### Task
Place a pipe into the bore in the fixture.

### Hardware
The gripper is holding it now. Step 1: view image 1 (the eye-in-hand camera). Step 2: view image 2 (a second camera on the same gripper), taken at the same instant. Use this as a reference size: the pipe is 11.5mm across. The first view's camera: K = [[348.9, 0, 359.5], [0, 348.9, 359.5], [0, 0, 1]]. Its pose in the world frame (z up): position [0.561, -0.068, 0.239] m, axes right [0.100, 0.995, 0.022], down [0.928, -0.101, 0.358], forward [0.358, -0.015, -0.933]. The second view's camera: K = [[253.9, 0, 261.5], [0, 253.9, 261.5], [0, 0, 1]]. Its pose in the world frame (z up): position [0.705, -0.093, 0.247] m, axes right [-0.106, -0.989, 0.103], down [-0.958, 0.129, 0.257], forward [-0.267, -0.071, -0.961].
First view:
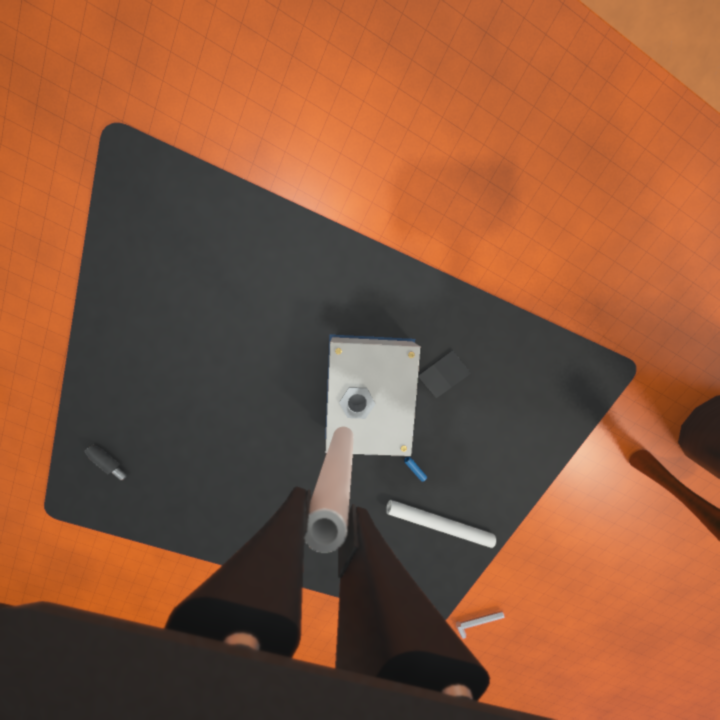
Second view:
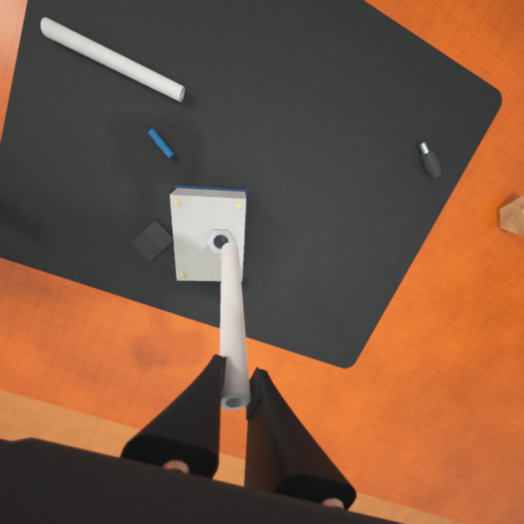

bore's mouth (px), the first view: (357, 403)
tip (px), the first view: (343, 436)
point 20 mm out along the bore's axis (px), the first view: (358, 413)
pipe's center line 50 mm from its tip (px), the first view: (337, 465)
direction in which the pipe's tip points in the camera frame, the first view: [0.00, -0.01, 1.00]
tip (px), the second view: (230, 249)
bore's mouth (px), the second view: (220, 242)
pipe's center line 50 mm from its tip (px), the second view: (231, 300)
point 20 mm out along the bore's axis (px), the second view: (219, 251)
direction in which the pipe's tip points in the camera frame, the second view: [-0.12, -0.57, 0.81]
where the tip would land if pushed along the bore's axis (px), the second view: (231, 232)
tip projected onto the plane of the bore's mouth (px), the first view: (344, 415)
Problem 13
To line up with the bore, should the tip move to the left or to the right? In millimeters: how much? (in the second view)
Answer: left, 7.4 mm
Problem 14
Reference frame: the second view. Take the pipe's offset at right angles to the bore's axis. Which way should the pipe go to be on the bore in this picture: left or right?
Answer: left
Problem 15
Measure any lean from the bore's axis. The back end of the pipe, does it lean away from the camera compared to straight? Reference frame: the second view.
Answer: Yes
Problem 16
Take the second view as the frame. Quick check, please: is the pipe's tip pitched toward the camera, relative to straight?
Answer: Yes
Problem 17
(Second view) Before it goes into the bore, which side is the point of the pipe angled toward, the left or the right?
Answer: It's angled toward the left.
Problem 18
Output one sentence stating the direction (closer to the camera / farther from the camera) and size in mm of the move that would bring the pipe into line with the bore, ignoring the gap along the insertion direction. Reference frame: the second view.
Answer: Move it 9.4 mm farther from the camera.
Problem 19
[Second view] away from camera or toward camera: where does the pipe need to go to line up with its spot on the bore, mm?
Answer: away from camera, 9.4 mm
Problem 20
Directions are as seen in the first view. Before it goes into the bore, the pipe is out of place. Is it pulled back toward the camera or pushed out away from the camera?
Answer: Pushed out
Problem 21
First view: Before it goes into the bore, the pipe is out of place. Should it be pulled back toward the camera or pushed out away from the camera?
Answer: Pulled back
